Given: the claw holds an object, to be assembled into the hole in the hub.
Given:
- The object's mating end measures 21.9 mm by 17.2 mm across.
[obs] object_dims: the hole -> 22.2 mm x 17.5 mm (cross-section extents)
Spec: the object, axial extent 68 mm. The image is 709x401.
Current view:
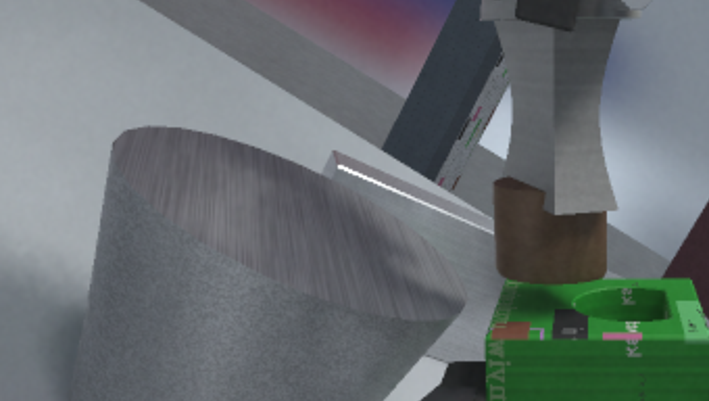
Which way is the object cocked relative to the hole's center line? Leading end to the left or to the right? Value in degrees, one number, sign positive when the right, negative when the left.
-0.1

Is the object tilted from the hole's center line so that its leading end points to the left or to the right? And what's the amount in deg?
left, 0.1°

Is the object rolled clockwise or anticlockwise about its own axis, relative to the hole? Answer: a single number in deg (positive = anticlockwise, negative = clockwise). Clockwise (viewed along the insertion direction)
23.7

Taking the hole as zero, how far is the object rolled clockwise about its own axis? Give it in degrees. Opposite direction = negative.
-23.7

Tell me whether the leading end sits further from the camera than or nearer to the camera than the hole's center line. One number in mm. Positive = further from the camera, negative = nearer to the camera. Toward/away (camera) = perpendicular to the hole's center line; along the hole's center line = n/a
0.0

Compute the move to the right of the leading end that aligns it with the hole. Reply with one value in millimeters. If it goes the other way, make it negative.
14.3

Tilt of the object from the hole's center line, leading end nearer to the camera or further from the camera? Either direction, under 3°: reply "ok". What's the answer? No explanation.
ok

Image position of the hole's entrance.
[633, 302]

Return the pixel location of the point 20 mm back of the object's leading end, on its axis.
[554, 161]

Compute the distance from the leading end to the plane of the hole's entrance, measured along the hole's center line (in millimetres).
6.2 mm

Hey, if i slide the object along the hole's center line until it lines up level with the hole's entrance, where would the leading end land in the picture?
[555, 302]

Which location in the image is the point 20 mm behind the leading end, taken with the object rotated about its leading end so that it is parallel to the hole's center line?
[553, 161]
